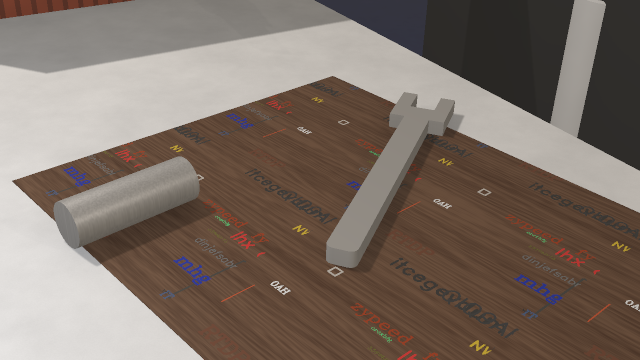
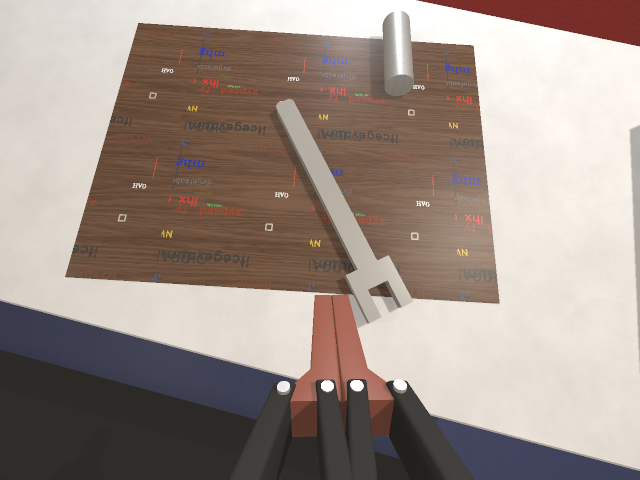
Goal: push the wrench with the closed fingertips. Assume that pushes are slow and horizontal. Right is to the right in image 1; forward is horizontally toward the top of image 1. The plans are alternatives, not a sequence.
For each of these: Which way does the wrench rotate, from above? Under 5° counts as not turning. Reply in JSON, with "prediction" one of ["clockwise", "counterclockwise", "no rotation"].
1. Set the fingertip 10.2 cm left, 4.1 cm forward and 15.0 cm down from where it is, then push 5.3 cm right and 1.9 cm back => {"prediction": "clockwise"}
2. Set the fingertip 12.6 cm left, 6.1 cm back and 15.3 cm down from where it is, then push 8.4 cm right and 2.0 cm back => {"prediction": "clockwise"}
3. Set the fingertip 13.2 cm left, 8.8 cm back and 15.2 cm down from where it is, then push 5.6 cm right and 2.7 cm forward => {"prediction": "no rotation"}
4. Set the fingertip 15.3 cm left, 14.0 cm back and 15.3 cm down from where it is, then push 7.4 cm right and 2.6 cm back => {"prediction": "counterclockwise"}
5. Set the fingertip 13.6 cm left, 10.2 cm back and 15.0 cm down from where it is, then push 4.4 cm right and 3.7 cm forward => {"prediction": "no rotation"}
